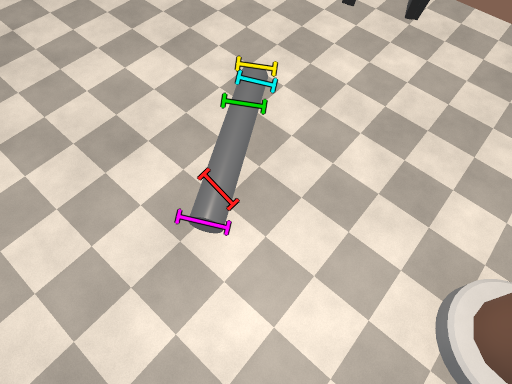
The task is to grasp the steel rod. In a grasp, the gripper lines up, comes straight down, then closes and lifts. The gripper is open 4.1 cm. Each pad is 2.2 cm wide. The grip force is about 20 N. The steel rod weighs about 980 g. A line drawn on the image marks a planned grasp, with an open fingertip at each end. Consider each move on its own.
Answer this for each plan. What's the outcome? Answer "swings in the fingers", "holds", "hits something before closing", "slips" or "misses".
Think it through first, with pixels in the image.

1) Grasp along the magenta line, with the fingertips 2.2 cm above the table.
Open fingertips: (178, 216) and (227, 227)
Way in: clear.
The fingers overlap it by 0.8 cm from their tips.
They meet a corner or a slope.
That's too steep for friction to hold.
Answer: slips

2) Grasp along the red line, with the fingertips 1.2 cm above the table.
Open fingertips: (203, 173) and (233, 204)
Way in: a finger hits the steel rod at (221, 205).
Answer: hits something before closing
